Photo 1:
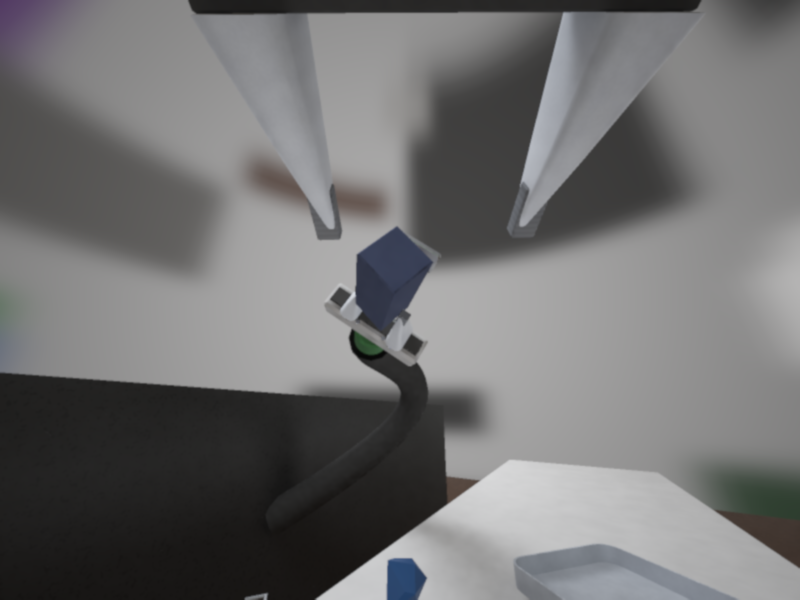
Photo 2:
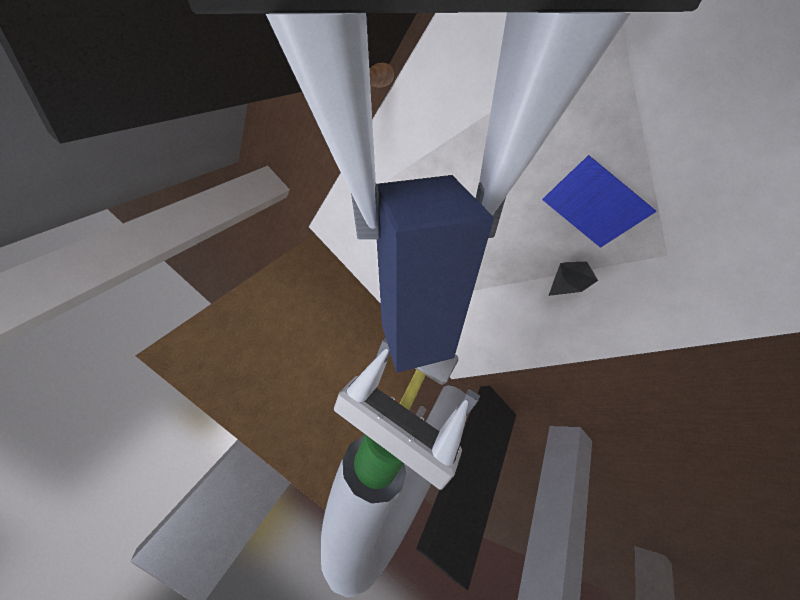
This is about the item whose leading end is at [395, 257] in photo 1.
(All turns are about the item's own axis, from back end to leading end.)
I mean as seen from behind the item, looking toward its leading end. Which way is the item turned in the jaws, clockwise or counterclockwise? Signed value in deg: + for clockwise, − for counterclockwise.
-15
